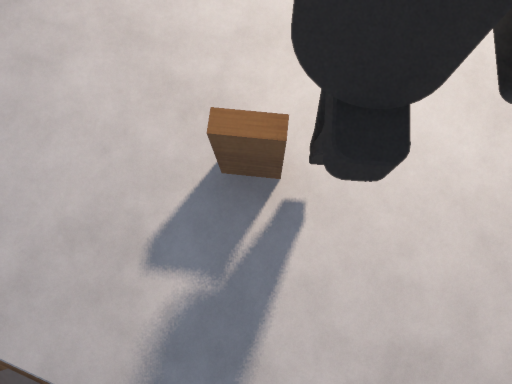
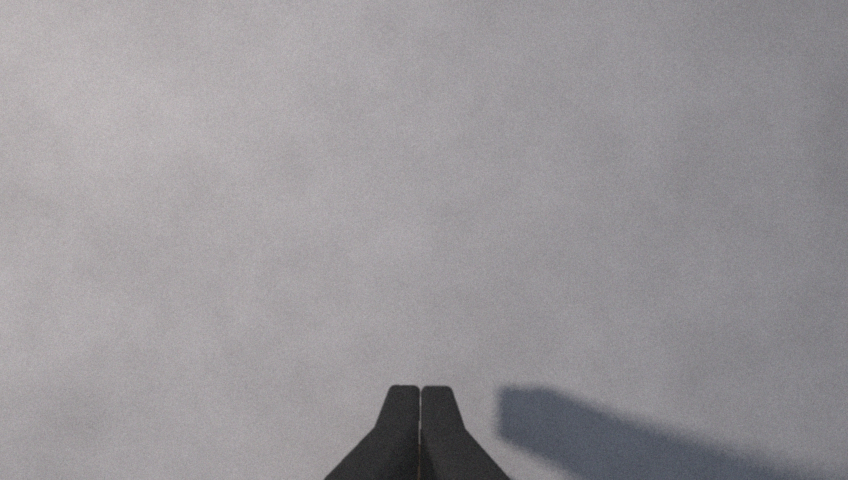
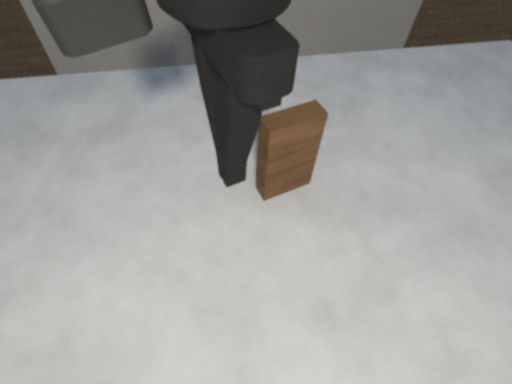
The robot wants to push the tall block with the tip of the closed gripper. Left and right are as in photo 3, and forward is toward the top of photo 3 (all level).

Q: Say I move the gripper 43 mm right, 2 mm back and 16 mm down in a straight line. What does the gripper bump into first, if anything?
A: The tall block
